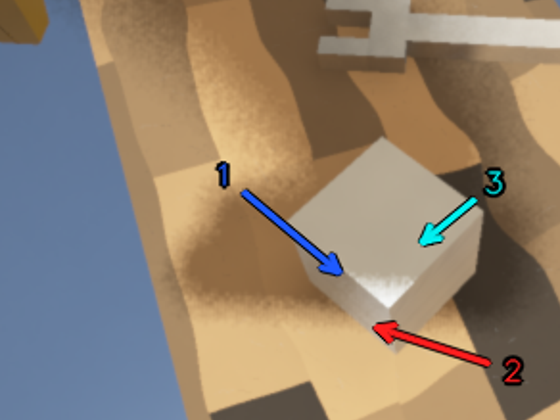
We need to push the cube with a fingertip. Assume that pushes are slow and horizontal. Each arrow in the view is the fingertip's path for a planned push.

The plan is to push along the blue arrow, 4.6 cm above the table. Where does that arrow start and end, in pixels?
From [244, 193] to [338, 271]

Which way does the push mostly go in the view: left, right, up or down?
right

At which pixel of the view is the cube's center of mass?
[389, 249]

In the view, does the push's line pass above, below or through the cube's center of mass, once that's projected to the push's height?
Below it

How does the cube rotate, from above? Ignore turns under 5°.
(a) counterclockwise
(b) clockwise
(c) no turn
a
